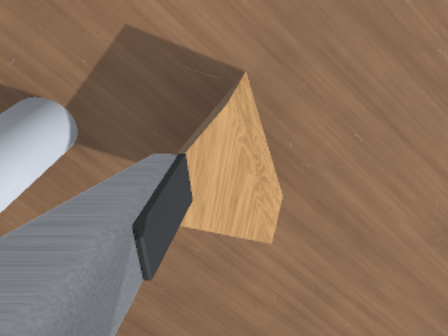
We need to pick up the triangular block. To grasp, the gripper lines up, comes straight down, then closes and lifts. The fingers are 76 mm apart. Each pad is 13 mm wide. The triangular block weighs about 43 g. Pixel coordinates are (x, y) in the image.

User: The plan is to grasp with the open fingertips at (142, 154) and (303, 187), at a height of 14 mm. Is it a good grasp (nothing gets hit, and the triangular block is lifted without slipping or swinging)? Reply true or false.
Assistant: true
